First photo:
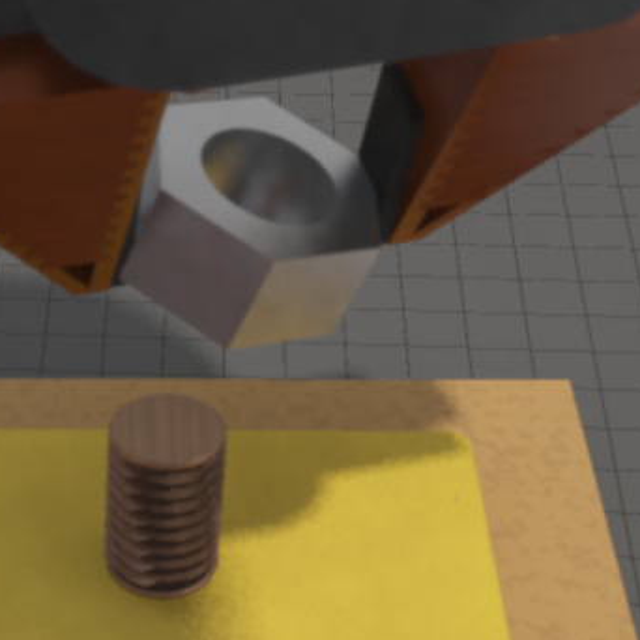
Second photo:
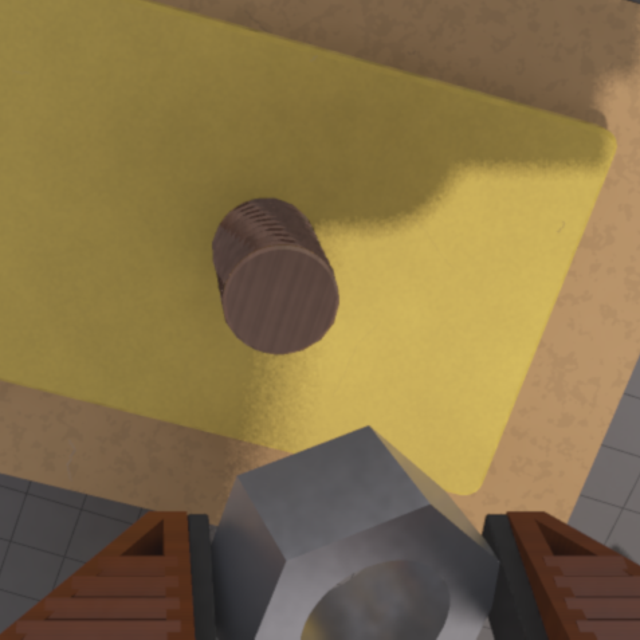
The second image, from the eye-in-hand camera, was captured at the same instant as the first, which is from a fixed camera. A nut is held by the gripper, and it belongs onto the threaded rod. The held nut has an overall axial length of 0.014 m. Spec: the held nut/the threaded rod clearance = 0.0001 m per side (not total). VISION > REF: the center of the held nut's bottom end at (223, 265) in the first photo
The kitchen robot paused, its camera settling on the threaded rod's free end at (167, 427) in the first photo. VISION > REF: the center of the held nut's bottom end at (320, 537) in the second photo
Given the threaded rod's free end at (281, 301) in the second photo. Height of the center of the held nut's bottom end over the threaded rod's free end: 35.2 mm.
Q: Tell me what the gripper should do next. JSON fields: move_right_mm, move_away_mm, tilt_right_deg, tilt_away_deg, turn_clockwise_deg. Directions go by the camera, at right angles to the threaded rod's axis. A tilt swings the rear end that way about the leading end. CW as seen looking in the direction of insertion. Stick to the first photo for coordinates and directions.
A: {"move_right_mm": -5.6, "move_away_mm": 13.2, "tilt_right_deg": -19, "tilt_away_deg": 4, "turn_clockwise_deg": 0}
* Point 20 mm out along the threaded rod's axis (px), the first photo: (173, 303)
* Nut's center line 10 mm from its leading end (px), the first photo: (256, 200)
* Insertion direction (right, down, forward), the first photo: [0.06, 0.73, 0.68]
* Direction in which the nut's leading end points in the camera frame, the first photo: [-0.25, 0.63, 0.74]
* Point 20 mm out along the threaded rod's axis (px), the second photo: (299, 360)
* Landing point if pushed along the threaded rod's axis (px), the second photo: (284, 401)
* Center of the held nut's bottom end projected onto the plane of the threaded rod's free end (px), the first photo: (207, 495)
